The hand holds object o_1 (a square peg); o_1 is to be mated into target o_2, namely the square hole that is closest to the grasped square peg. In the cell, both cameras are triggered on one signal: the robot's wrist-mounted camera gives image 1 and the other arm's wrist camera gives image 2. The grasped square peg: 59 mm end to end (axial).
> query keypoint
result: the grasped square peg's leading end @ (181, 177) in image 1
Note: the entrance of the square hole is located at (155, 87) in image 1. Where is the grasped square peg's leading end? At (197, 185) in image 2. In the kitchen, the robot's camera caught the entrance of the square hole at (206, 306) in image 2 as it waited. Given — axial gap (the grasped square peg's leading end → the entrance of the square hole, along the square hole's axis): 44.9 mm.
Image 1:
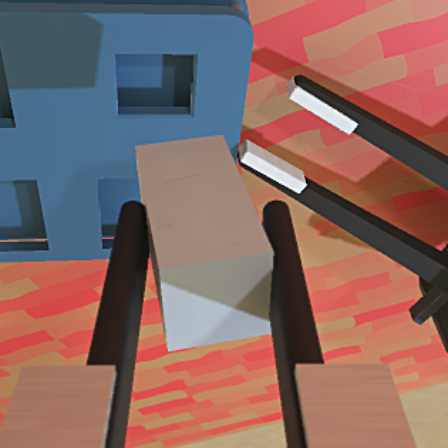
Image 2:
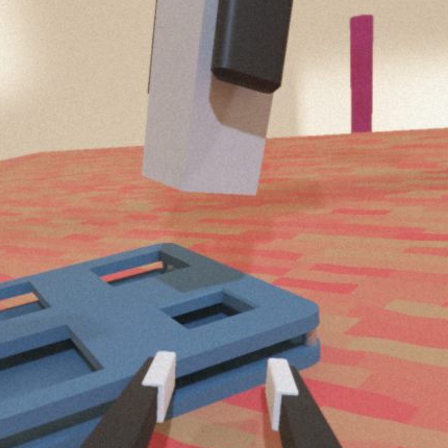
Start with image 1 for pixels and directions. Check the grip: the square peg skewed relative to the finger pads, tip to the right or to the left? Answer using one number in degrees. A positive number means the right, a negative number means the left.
-10
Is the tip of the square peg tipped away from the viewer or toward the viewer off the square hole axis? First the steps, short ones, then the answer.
If it were straight, the square peg would be seen about 47° from end-on
It's seen about 33° from end-on
Its tail end leans 47 - 33 = 14° toward the viewer, so its tip points away from the viewer
=> Away
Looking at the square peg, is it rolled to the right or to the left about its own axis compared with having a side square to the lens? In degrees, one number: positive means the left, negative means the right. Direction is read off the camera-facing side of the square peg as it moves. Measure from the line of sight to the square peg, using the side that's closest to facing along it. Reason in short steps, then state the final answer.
Across its tip, its midline runs from (139, 183) to (223, 171)
Square to the camera, that would run from (140, 189) to (222, 165)
So it's rolled about 10° to the right
=> -10
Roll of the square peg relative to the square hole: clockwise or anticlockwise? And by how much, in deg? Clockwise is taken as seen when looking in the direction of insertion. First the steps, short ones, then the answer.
Across its tip, its midline runs from (139, 183) to (223, 171)
Matched to the square hole, that would run from (138, 180) to (223, 174)
So it's rolled about 4° anticlockwise
=> Anticlockwise, 4 degrees
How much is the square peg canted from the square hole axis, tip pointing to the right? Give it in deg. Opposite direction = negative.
-6
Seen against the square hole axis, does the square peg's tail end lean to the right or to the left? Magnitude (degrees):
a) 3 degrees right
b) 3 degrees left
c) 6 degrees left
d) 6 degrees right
d
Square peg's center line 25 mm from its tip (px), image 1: (195, 222)
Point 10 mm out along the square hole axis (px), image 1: (156, 105)
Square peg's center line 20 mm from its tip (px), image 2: (206, 119)
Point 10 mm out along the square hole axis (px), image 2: (203, 281)
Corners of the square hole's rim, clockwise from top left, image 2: (158, 306), (221, 288), (258, 306), (189, 328)
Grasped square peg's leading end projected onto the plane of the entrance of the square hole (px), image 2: (213, 312)
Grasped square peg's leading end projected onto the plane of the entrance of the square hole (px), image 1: (174, 89)
